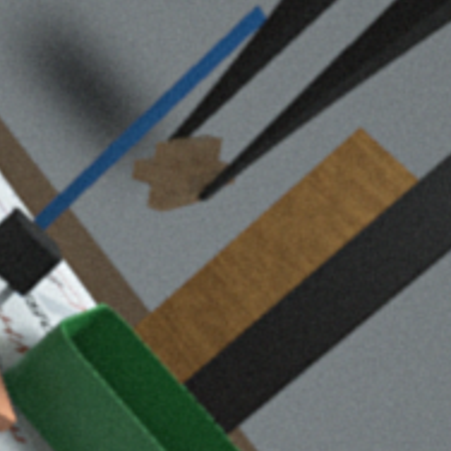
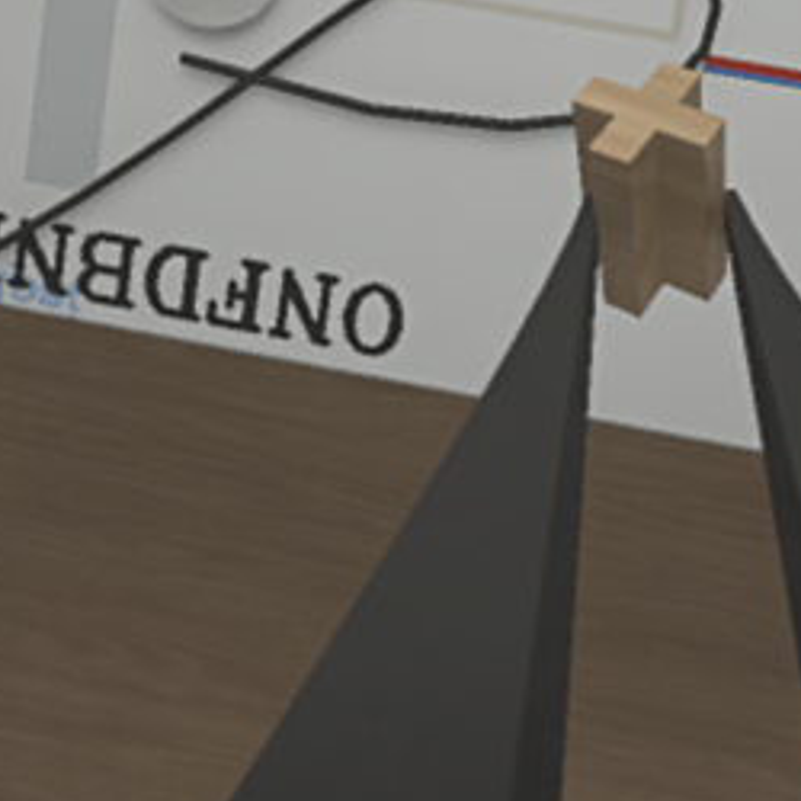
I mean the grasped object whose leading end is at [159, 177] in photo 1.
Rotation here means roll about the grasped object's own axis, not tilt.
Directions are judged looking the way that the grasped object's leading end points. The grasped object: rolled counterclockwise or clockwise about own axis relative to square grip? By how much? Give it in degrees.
clockwise, 31°
